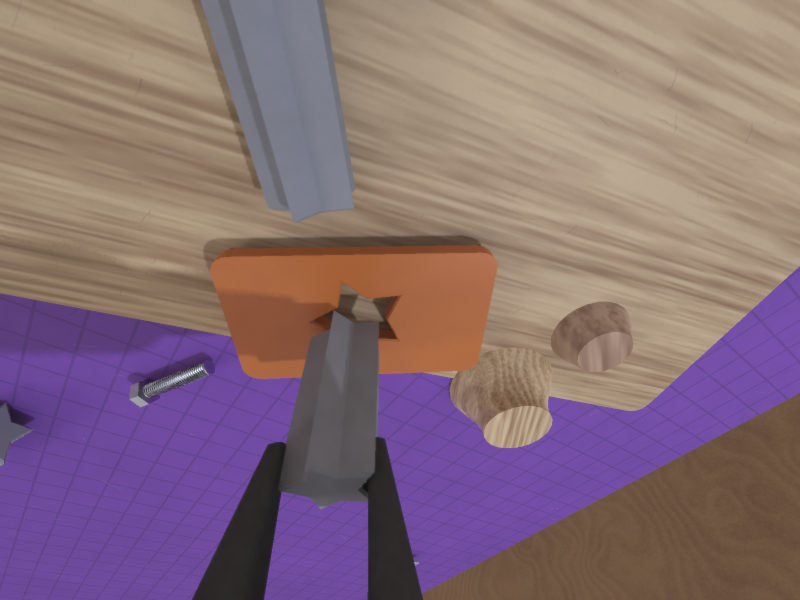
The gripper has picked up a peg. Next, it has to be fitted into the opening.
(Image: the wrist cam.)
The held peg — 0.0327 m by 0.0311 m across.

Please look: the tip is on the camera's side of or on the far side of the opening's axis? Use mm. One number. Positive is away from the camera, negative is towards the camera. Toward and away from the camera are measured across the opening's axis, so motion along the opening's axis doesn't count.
6.6

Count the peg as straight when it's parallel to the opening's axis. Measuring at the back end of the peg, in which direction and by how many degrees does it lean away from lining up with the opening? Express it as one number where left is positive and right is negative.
+2°

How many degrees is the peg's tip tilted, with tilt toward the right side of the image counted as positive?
2°

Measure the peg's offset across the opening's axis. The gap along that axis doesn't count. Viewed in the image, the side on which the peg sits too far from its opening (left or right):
Left

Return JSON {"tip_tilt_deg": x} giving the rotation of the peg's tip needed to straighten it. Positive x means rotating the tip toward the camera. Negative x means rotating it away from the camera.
{"tip_tilt_deg": -5}

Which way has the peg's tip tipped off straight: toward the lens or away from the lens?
Toward the lens, by 5°.
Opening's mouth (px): (360, 320)
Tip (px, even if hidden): (349, 336)
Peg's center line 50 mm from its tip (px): (336, 438)
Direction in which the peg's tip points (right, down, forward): [-0.02, -0.64, 0.77]
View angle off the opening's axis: 38°
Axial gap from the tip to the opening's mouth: 3.2 mm
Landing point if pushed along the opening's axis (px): (349, 331)
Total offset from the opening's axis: 8.1 mm
